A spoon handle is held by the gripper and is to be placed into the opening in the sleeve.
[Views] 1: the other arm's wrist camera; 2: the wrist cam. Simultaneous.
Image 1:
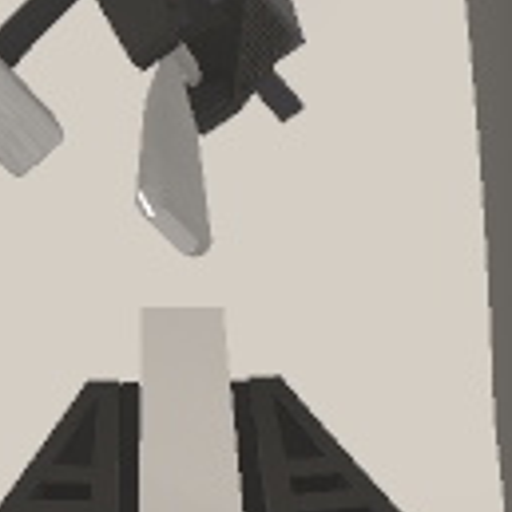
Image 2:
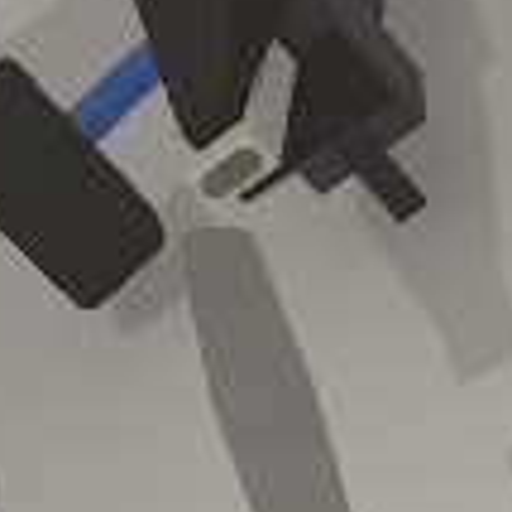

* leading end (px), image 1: [174, 231]
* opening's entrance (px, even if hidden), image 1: [183, 358]
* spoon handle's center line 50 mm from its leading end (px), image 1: [171, 134]
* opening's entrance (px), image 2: [231, 174]
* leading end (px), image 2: [214, 235]
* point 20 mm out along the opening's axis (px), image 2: [218, 225]
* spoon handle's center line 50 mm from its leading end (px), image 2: [252, 358]
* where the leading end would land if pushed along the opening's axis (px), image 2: [230, 171]
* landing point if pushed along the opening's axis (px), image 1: [178, 359]

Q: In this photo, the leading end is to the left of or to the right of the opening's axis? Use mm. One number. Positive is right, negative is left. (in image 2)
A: -0.3

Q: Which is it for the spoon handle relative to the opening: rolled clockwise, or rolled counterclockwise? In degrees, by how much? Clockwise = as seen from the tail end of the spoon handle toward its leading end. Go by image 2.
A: clockwise, 42°

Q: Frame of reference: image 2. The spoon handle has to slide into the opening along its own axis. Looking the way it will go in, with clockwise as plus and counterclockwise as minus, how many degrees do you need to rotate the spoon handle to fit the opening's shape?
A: -42°

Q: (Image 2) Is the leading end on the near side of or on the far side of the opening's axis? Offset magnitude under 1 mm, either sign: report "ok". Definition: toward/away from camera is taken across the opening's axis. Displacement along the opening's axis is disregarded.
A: ok

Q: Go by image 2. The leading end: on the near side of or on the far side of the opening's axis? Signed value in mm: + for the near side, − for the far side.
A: +0.6

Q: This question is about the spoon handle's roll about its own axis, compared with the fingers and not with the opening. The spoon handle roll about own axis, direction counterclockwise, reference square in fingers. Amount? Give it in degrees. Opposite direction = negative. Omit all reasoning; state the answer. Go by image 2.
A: -2

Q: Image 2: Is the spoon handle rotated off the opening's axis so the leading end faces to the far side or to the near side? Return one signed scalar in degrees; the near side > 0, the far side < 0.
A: -14

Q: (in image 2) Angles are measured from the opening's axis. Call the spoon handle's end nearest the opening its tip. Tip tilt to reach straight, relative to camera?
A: 14° toward the camera.

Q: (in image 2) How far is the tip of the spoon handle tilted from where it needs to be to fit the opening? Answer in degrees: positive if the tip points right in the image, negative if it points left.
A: -10°
